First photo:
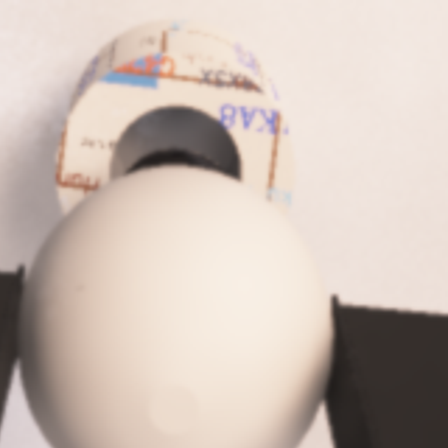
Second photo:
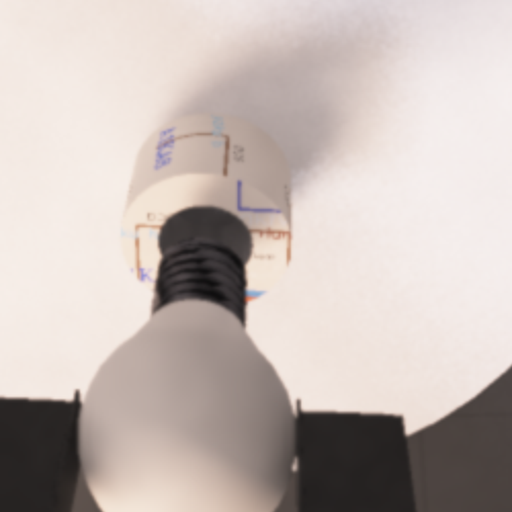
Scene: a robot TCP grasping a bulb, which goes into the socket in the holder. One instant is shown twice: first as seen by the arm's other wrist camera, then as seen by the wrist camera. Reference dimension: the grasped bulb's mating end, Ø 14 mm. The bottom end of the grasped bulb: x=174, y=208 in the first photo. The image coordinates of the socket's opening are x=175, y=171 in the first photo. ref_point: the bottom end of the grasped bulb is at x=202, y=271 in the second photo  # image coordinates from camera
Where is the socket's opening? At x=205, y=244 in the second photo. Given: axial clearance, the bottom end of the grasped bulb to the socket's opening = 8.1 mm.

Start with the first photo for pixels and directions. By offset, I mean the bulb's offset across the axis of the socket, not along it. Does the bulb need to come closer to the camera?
Yes.
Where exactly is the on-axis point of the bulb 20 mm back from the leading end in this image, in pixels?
x=174, y=282
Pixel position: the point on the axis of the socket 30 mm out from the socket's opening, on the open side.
x=176, y=277
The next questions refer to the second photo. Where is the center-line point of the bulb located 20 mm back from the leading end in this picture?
x=193, y=370
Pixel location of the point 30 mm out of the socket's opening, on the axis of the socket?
x=191, y=388
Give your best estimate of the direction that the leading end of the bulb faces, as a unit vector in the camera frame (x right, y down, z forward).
[0.11, -0.48, 0.87]
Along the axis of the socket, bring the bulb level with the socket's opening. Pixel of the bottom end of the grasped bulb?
x=205, y=237
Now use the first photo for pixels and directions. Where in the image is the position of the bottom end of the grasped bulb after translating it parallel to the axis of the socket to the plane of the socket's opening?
x=174, y=183
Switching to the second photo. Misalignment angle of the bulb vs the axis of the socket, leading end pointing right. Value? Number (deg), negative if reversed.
0.0
